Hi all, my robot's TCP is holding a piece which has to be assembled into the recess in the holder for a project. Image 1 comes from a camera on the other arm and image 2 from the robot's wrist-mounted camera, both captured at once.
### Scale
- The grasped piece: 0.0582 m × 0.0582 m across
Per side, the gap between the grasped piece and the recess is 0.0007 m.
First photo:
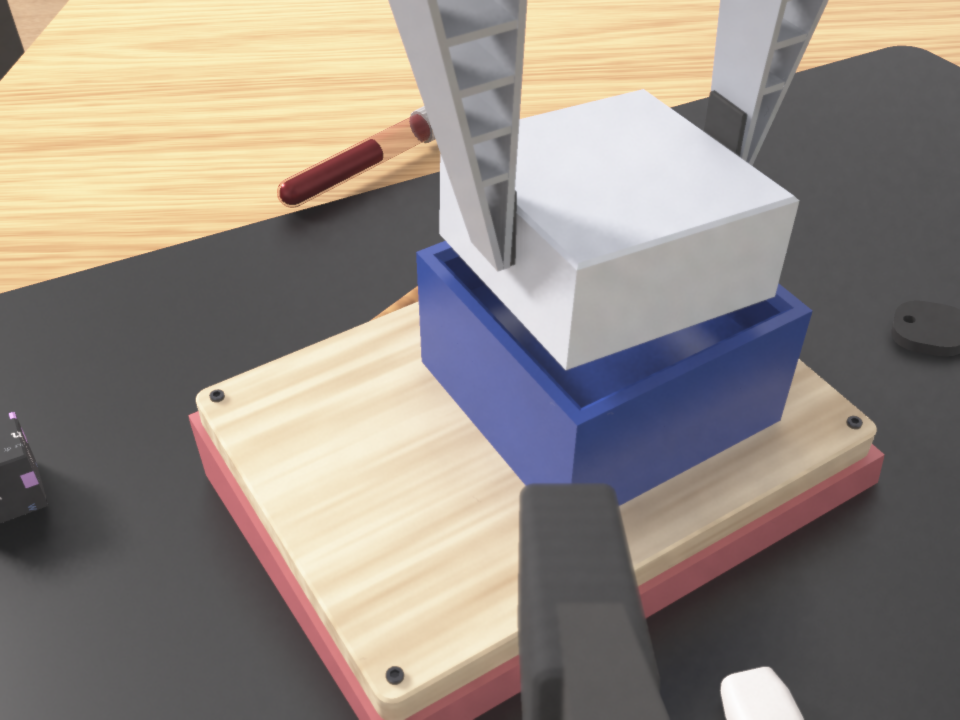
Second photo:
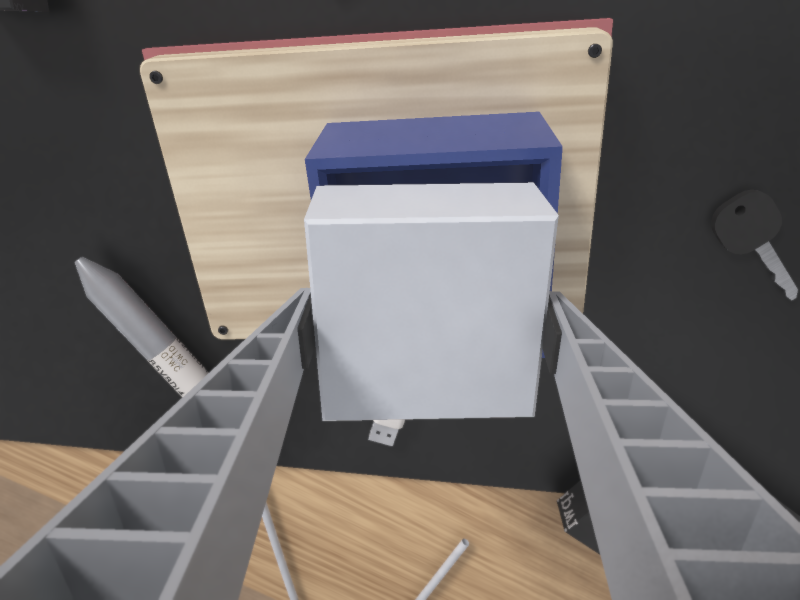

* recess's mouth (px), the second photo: (436, 267)

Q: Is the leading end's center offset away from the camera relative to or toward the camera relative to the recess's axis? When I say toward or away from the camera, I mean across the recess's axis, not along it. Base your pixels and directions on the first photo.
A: toward

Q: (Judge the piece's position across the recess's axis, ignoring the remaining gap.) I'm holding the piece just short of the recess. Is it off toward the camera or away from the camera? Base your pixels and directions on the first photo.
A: It's off toward the camera.
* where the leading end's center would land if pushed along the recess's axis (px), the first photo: (599, 287)
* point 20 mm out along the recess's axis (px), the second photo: (436, 301)
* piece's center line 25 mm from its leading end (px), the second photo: (429, 323)

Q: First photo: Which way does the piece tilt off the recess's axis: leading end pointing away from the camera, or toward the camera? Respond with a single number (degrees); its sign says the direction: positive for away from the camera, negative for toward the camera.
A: -5

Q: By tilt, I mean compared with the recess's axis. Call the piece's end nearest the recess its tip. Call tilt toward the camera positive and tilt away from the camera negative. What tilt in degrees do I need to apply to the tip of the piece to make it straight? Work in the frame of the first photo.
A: -5°
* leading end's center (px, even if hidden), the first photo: (601, 267)
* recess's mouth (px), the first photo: (608, 280)
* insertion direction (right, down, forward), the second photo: [0.05, -0.51, 0.86]

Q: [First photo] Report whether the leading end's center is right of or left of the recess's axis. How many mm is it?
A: left, 2.0 mm

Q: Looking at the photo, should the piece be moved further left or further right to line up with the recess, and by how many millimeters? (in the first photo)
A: Further right, 2.0 mm

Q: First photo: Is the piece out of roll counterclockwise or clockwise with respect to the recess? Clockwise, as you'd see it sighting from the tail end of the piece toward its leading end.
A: clockwise

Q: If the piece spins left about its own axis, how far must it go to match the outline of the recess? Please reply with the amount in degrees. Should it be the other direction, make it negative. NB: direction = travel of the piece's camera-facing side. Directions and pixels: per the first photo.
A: -3
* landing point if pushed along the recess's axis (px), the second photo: (424, 270)
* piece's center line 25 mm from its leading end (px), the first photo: (613, 177)
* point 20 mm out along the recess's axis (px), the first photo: (616, 215)
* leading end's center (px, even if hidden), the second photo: (424, 280)
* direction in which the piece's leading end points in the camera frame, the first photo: [-0.03, 0.76, 0.65]
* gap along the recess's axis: 6.4 mm

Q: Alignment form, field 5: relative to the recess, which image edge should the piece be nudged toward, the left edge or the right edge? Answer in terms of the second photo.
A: Right edge

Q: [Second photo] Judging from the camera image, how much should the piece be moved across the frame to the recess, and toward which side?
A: 3.4 mm toward the right
